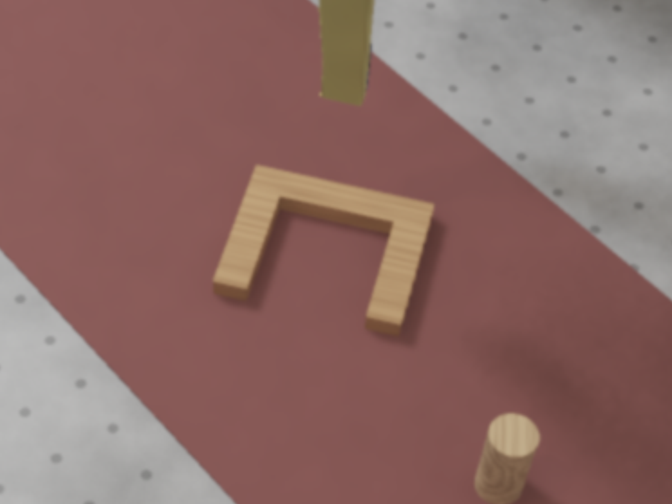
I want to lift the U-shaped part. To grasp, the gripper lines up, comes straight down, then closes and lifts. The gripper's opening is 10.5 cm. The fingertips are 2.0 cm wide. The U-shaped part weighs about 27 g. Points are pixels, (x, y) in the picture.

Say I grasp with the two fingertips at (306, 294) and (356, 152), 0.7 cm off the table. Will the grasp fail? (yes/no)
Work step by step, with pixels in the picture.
Way in: clear.
The fingers overlap it by 0.4 cm from their tips.
Width at the pads: 1.8 cm
Once gripped, the pads press on it head-on.
Weight: about 27 g
Center of mass: (329, 235), 2.4 cm horizontally from the middle of where it's gripped
The pads can hold that.
Answer: no
